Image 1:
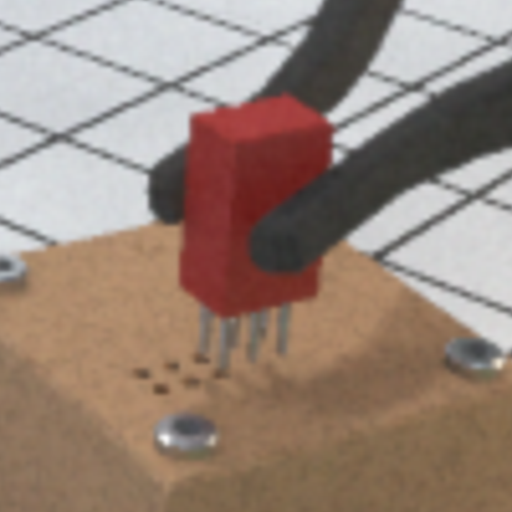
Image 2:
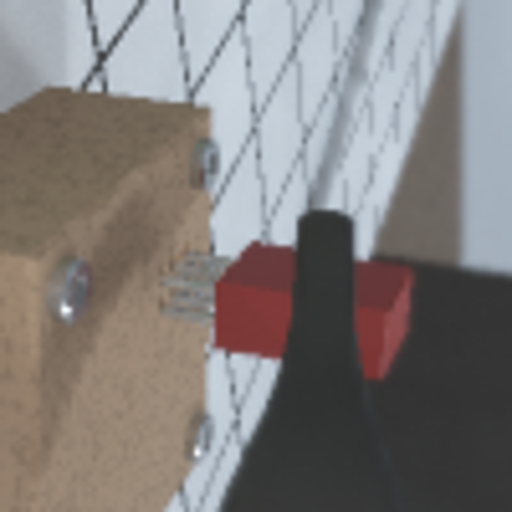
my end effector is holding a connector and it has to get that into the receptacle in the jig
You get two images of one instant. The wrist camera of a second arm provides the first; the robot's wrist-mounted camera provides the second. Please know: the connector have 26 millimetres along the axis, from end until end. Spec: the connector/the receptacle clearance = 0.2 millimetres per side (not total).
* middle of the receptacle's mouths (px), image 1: (181, 373)
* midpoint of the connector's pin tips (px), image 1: (242, 351)
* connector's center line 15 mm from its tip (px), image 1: (254, 217)
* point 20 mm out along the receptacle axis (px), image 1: (197, 196)
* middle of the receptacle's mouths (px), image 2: (174, 277)
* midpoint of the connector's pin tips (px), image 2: (175, 282)
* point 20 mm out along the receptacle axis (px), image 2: (340, 302)
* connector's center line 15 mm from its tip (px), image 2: (303, 305)
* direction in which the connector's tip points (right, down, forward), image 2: [-0.97, -0.14, 0.18]
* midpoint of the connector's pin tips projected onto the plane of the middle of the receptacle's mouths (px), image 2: (155, 279)
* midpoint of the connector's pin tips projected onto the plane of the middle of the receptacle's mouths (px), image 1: (240, 371)
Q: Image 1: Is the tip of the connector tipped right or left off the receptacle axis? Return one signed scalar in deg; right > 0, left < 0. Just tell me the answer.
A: 1
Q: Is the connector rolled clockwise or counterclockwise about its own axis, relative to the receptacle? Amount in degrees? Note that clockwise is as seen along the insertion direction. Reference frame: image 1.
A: 1° clockwise
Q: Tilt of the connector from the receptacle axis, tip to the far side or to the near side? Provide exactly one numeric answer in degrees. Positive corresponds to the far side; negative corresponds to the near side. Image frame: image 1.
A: -1
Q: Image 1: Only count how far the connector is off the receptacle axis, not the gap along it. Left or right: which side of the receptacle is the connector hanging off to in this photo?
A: right
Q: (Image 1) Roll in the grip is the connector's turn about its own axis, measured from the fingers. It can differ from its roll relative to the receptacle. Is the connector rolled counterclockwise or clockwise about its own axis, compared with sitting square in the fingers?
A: clockwise
